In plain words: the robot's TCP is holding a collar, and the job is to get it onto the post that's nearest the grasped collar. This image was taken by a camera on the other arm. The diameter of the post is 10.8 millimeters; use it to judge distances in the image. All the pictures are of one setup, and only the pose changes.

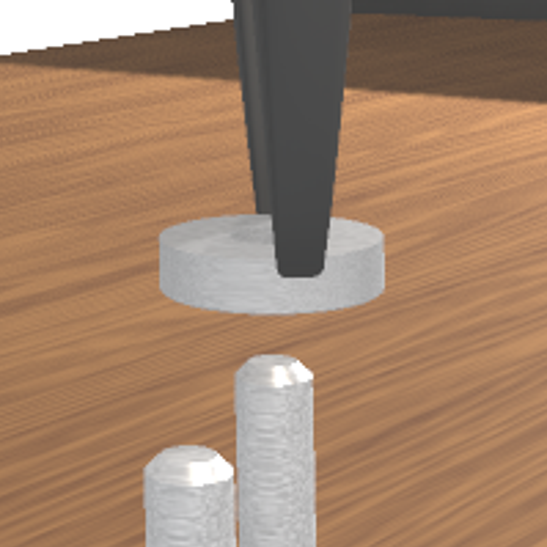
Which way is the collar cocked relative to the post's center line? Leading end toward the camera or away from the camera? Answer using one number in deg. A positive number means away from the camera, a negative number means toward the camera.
0
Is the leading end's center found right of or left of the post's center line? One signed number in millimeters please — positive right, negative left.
0.0
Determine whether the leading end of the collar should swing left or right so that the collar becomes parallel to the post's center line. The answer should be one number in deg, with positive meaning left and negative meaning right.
0
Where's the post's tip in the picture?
(273, 360)
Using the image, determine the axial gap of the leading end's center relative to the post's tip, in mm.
10.4 mm

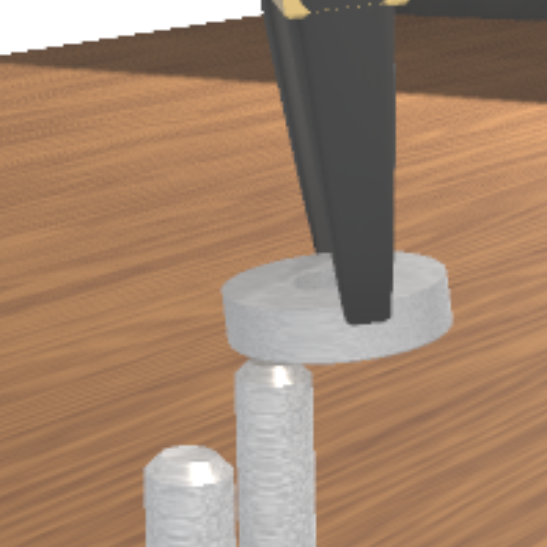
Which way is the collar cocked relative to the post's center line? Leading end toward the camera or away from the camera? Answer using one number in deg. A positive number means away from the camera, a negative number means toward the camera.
2
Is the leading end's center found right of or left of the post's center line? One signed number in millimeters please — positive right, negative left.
9.2
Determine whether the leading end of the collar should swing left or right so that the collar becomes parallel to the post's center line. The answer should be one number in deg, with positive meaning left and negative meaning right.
6
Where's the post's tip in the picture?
(273, 360)
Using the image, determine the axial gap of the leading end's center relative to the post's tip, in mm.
4.1 mm

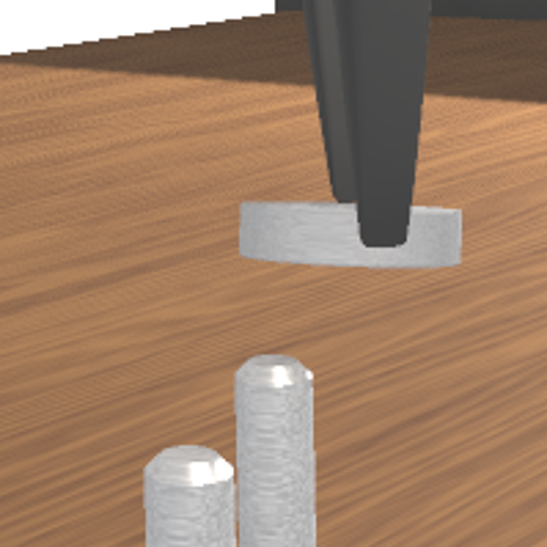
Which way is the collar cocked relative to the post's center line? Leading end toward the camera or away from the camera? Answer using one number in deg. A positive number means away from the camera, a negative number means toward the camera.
-9
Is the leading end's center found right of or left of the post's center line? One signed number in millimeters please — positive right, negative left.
10.8
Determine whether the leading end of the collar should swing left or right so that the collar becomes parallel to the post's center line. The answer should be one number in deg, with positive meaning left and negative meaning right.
-2
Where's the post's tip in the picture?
(273, 360)
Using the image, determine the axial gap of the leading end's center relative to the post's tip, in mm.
12.7 mm

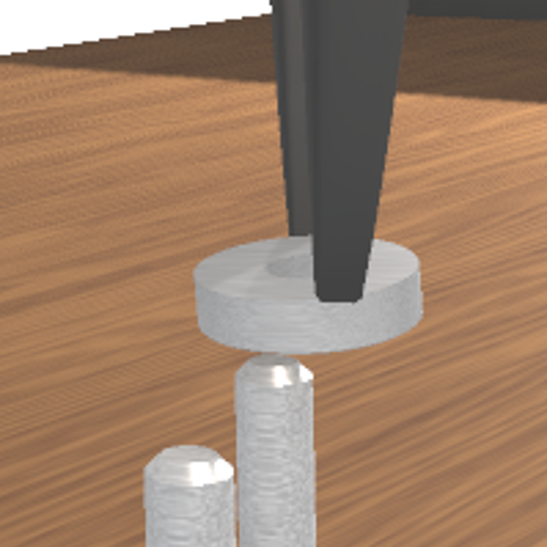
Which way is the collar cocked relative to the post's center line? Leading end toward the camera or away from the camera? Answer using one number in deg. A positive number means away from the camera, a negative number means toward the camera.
4
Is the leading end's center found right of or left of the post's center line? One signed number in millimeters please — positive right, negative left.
5.1
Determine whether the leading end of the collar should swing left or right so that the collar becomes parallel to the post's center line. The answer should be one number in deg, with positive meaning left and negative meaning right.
3
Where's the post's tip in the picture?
(273, 360)
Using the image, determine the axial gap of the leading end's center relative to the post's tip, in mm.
6.0 mm

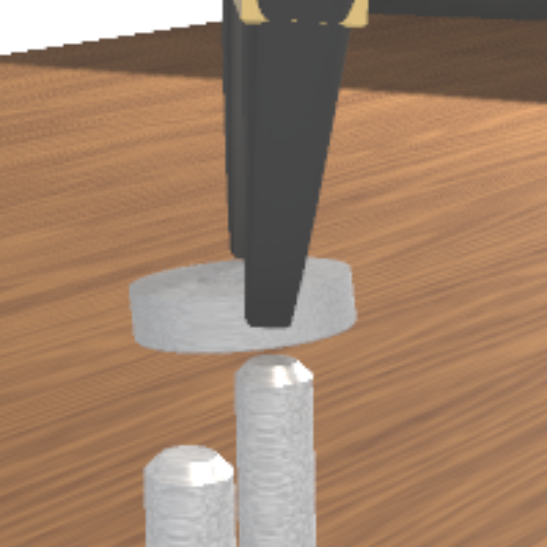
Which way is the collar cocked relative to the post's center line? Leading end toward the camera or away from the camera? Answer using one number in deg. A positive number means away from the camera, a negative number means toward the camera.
-3
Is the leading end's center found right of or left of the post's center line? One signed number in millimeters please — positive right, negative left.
-3.8
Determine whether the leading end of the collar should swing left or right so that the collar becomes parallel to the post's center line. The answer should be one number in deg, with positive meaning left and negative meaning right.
5
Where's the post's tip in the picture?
(273, 360)
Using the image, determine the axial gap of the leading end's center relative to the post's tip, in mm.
4.5 mm

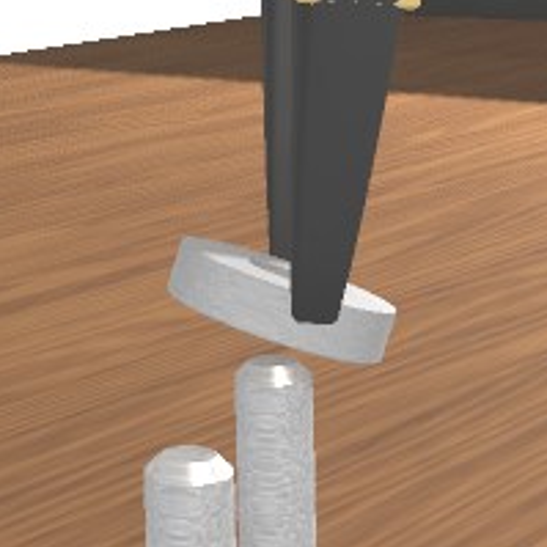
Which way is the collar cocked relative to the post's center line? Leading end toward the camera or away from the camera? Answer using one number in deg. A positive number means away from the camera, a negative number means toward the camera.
-6
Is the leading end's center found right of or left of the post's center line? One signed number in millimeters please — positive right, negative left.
0.0
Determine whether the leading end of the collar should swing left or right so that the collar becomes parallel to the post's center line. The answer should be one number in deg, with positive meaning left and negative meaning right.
-19
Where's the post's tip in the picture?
(273, 360)
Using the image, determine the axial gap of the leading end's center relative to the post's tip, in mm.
5.2 mm

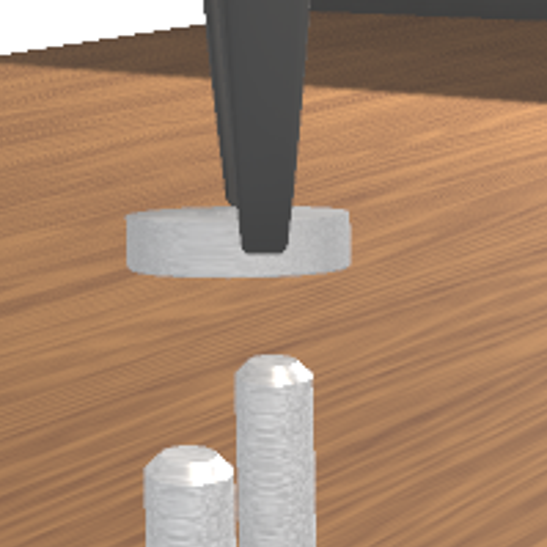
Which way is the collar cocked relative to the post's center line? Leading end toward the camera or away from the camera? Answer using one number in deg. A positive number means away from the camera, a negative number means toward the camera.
-7
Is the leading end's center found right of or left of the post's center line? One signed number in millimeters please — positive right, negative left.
-4.5
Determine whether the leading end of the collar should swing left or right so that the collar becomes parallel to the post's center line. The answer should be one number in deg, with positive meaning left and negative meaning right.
0
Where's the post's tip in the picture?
(273, 360)
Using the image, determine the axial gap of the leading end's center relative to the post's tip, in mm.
13.5 mm
